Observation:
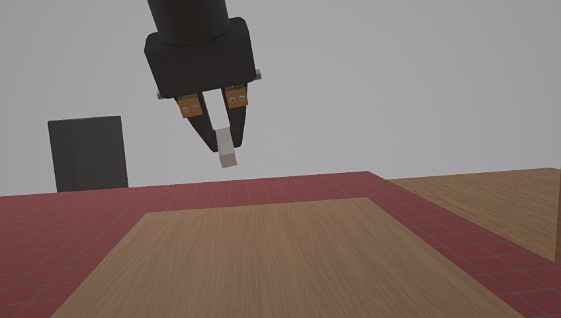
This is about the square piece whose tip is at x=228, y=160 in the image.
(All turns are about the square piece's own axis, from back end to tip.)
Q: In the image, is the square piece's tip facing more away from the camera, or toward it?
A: Toward
